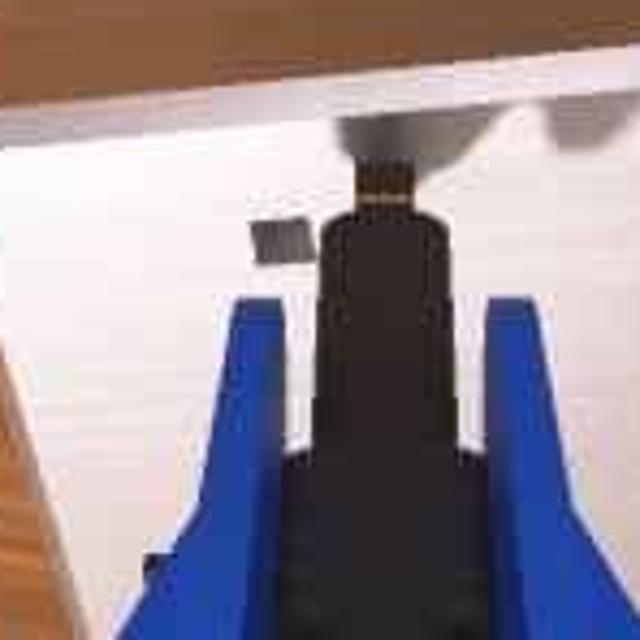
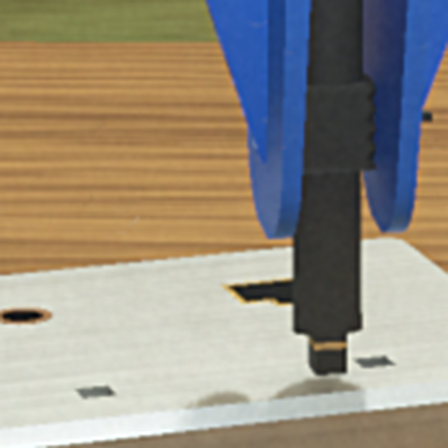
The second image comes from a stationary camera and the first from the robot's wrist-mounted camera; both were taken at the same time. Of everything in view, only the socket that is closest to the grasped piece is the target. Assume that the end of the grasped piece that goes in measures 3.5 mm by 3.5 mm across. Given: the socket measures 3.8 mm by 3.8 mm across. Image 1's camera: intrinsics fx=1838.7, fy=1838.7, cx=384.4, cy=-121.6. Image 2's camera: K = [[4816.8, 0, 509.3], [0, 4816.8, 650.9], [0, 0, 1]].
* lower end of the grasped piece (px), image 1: (384, 183)
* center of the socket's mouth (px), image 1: (283, 241)
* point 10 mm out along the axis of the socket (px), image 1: (276, 363)
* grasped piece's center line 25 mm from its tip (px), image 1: (384, 537)
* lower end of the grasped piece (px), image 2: (327, 370)
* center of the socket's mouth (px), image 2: (374, 362)
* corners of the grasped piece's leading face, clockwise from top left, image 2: (308, 367), (340, 365), (347, 374), (314, 376)
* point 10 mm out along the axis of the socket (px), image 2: (373, 272)
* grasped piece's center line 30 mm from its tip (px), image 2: (326, 91)
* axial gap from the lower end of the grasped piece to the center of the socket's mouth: 1.1 mm
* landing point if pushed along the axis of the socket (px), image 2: (328, 380)
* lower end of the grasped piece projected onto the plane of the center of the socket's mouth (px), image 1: (384, 171)

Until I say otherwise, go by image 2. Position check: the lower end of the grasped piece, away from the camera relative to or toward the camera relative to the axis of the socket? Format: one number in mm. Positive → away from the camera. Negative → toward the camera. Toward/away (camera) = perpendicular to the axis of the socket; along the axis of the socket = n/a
-6.6

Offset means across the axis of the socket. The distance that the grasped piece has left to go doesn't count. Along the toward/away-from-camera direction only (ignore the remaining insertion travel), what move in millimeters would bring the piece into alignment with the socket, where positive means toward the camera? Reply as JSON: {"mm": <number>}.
{"mm": -6.6}

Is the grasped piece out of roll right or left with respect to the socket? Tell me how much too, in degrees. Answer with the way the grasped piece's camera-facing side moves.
left, 6°

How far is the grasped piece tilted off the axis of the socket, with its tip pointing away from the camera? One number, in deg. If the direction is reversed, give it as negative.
-1

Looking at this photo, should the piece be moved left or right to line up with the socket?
It should be moved right.

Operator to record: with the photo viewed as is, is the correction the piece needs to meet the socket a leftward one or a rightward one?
Rightward

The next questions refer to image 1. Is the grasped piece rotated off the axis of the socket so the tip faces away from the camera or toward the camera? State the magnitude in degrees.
toward, 1°
